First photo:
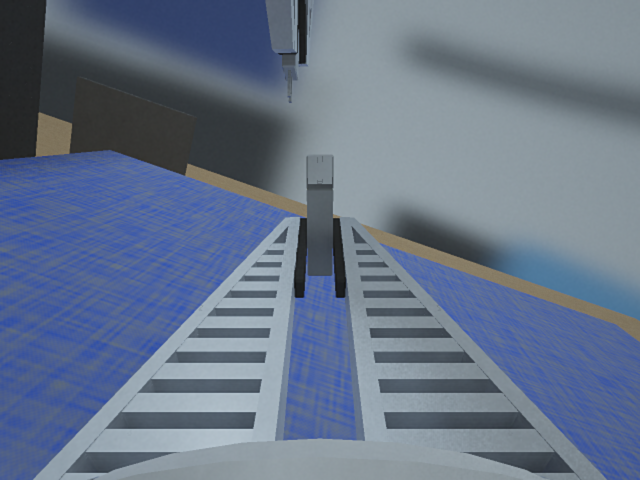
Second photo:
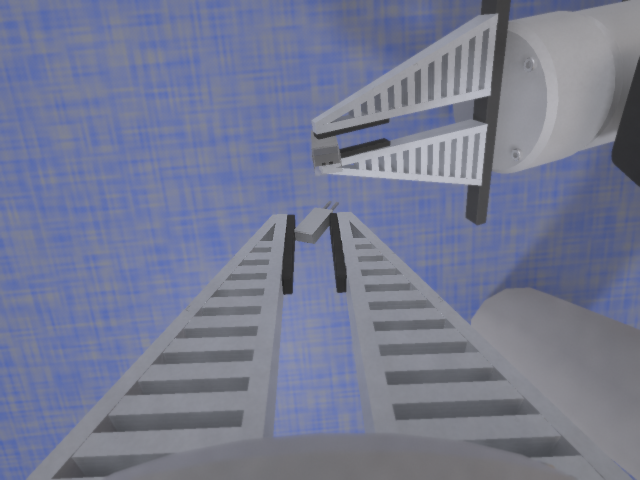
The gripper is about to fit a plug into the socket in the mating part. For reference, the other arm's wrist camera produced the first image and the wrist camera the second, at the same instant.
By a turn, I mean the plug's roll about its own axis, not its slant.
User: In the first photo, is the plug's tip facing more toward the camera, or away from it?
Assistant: Toward
